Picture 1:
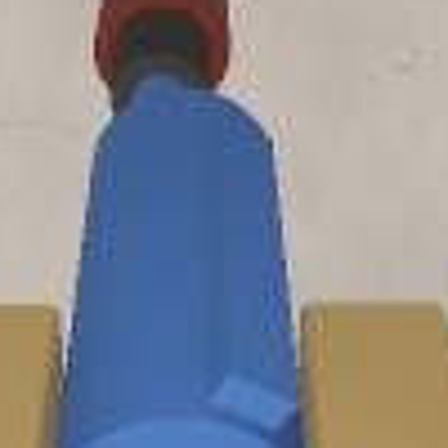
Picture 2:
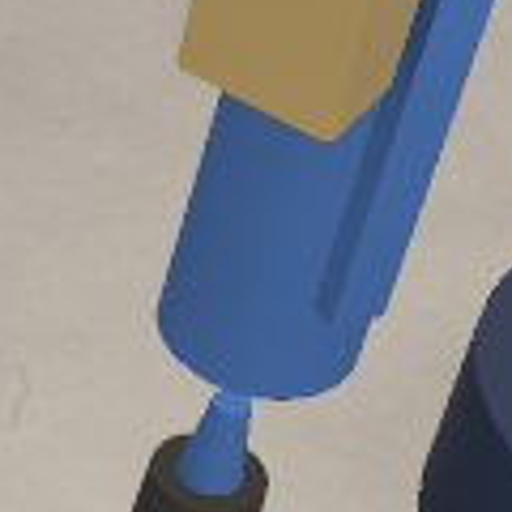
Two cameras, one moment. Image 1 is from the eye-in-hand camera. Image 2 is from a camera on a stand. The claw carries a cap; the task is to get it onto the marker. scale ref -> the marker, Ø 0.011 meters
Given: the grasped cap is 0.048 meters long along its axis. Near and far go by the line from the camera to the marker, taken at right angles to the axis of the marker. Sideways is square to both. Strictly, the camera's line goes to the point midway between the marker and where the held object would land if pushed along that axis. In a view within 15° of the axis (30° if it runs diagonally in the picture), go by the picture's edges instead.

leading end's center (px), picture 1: (183, 170)
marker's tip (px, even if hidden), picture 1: (157, 134)
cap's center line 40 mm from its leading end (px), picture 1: (180, 444)
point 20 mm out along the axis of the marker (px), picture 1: (152, 237)
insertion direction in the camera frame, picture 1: [-0.01, -0.43, 0.90]
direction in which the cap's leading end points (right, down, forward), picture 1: [-0.01, -0.43, 0.90]
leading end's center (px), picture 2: (256, 333)
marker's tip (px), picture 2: (232, 402)
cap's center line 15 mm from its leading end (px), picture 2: (303, 188)
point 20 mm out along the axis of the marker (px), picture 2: (292, 214)
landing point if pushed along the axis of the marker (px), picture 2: (227, 423)
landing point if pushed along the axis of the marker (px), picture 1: (184, 123)
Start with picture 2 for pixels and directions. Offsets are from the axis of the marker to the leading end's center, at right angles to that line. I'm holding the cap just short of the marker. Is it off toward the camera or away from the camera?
It's off toward the camera.
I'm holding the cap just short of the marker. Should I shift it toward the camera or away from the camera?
I should shift it away from the camera.
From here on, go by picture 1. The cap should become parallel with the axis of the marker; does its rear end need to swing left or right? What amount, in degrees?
0°
